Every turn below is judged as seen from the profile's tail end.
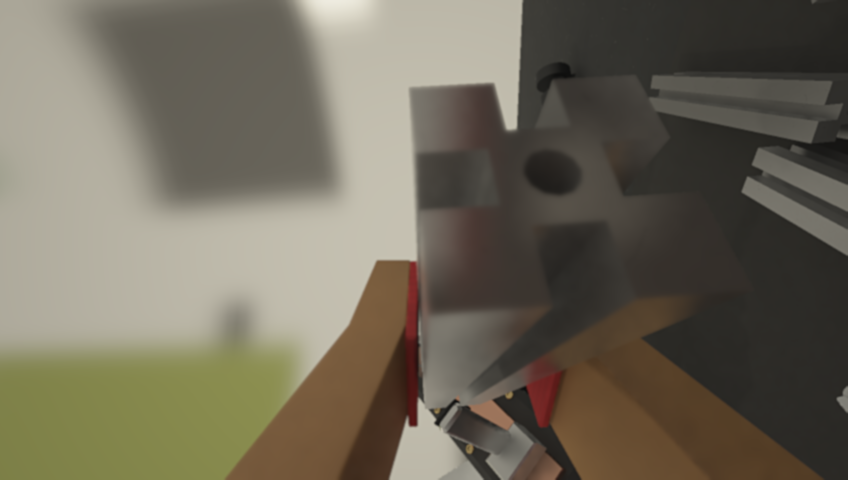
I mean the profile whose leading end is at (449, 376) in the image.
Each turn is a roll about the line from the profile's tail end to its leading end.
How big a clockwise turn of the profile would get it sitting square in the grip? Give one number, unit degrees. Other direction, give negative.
5
